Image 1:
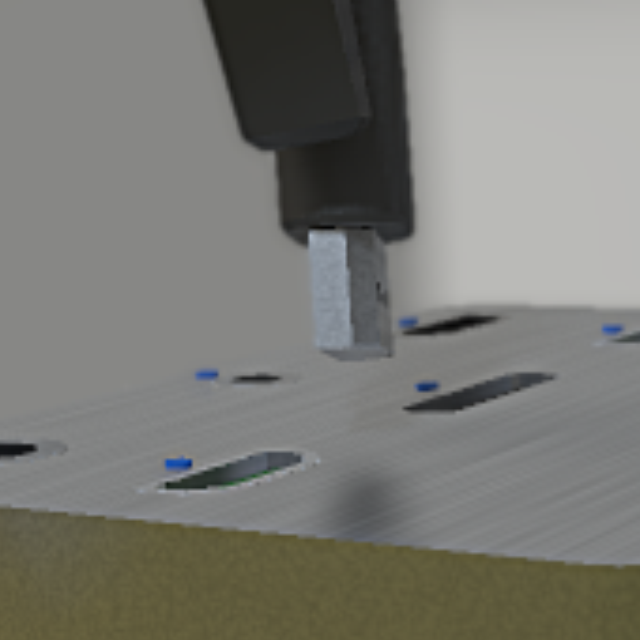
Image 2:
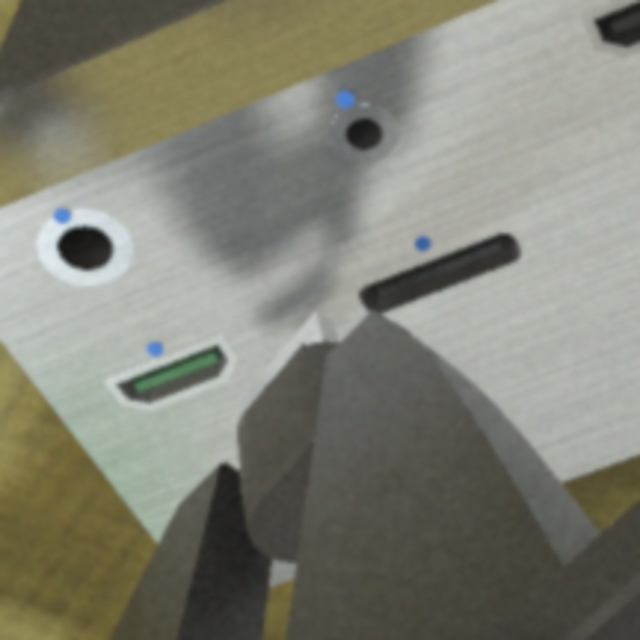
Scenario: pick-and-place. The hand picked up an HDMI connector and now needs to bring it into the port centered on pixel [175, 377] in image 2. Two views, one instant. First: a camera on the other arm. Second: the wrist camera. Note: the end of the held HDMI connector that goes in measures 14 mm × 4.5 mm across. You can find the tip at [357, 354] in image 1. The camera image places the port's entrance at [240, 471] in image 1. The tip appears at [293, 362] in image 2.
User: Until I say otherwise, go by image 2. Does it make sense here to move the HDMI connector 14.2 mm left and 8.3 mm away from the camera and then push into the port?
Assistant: Not yet. Swing the HDMI connector's tail end 4.6° left and 11.3° away from the camera, pivoting on its tip. Roll it 24.8° clockwise, as seen from its tail end. Then make that move, and slide it straight in.
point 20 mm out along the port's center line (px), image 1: [226, 185]
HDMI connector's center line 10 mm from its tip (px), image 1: [348, 222]
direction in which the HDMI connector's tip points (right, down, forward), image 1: [0.06, 0.99, -0.11]
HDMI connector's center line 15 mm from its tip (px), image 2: [305, 430]
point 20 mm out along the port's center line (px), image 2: [160, 495]
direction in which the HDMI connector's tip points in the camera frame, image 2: [-0.16, -0.31, 0.94]
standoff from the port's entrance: 5.9 mm
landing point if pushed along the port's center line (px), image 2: [294, 330]
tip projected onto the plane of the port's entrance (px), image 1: [360, 432]

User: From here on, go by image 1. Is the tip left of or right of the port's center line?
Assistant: right

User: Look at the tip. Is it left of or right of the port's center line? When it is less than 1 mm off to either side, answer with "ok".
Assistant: right
